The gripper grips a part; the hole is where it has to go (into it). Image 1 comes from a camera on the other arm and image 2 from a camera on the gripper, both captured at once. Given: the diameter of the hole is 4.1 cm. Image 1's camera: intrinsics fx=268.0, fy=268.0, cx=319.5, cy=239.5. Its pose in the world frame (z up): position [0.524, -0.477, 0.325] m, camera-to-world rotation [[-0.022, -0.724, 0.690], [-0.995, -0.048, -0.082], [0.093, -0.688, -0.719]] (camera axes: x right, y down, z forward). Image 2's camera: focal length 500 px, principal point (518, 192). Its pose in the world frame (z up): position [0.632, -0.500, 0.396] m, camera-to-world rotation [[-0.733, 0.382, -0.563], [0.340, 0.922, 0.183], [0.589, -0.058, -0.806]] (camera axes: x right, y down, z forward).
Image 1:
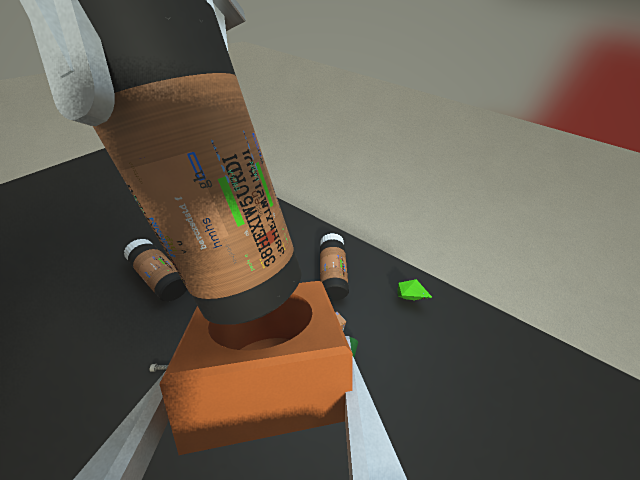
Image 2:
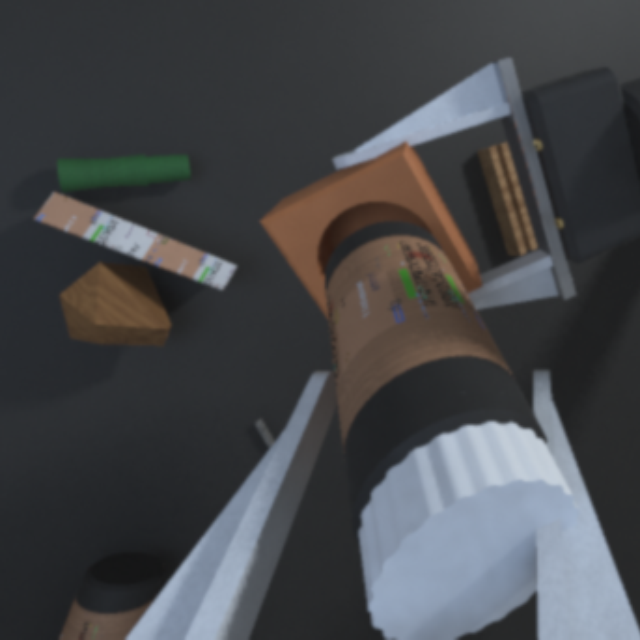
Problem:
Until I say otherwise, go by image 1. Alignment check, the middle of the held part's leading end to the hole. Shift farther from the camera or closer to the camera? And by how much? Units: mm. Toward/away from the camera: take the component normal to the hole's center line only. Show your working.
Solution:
Image 1: leading end at (254, 290), hole at (262, 315)
Image 2: leading end at (386, 271), hole at (378, 257)
Let g be the gap along the axis, d the offset away from image 1's camera, and s the offset to the right in image 1
s ≈ -1.8 mm
In image 1 it looks 9.7 mm out along the axis: 0.85 g + 0.53 d = 9.7
In image 2 it looks 3.4 mm across the axis (right is positive): -0.7 d - 0.71 s = 3.4
Solving: g = 13.3 mm, d = -3.0 mm
Answer: farther, 3.0 mm

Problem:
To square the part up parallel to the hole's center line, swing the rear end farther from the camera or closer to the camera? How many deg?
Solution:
farther, 6°
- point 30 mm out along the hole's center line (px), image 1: (253, 245)
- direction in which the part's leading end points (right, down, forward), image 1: [0.24, 0.87, 0.44]
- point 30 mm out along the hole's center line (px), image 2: (371, 294)
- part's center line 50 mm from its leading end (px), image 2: (420, 374)
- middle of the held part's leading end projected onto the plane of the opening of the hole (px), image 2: (388, 256)
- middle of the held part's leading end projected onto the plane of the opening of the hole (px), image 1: (257, 320)
